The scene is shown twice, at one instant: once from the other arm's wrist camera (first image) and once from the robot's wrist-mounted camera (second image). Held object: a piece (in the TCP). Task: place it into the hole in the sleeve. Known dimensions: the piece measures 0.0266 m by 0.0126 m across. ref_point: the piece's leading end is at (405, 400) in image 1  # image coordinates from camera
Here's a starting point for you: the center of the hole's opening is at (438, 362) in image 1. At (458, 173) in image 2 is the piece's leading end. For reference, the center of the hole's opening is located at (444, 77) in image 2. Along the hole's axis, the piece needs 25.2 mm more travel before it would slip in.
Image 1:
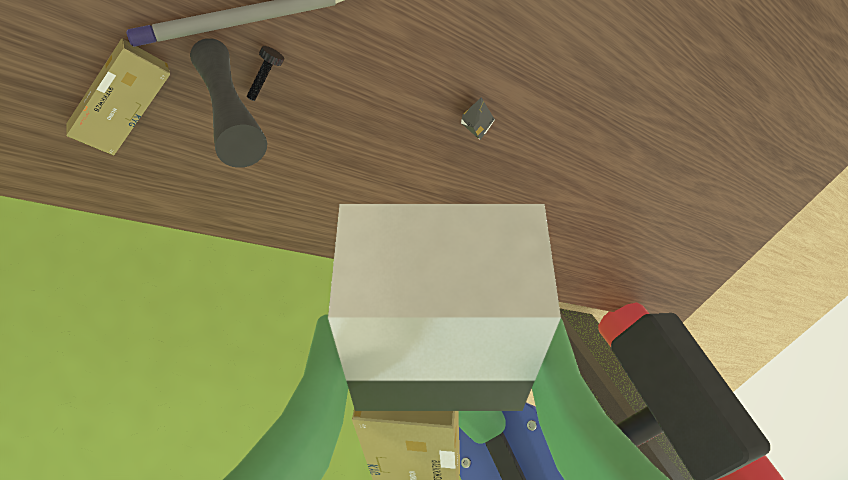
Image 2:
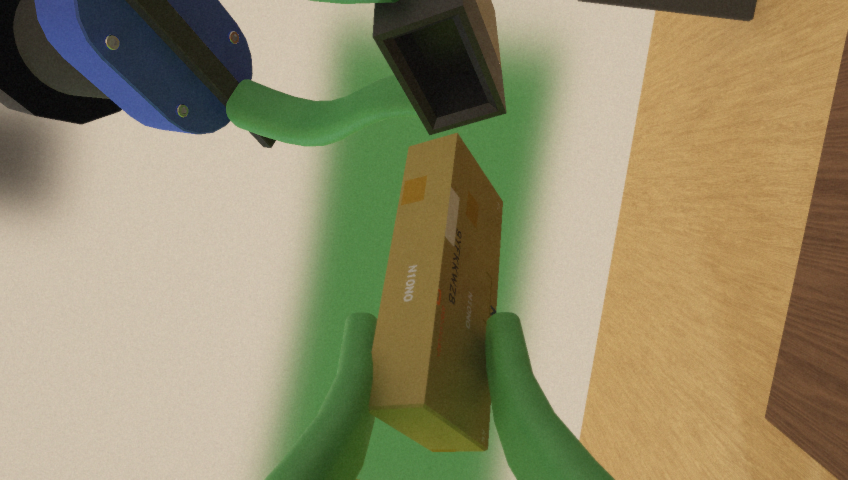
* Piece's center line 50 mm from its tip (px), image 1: (417, 469)
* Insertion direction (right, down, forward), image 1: [0.00, -0.57, -0.82]
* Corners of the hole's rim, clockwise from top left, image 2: (393, 44), (452, 23), (489, 108), (437, 123)
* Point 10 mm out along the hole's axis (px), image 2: (445, 105)
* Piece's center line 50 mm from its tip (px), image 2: (435, 367)
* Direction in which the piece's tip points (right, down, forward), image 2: [0.12, -0.83, 0.55]
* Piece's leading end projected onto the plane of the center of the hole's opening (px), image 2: (454, 99)
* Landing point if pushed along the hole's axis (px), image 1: (402, 362)
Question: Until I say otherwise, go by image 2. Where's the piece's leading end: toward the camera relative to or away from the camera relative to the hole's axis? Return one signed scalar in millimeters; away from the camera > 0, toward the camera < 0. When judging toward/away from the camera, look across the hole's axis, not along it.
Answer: 7.8
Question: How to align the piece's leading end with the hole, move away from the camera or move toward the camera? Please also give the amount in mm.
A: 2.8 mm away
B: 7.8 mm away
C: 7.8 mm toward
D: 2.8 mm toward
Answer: C
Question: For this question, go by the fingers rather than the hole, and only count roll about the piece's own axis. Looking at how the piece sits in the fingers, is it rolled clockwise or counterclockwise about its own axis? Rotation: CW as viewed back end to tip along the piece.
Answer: Counterclockwise
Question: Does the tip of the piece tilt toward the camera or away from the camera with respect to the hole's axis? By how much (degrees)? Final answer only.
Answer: Away, 1°
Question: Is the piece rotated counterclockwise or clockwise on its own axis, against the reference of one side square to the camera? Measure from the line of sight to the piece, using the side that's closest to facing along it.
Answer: Counterclockwise
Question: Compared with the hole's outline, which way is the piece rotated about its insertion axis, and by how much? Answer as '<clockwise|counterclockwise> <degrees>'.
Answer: counterclockwise 6
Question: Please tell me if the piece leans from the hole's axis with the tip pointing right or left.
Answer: Right
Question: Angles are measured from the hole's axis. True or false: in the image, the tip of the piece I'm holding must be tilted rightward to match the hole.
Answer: False
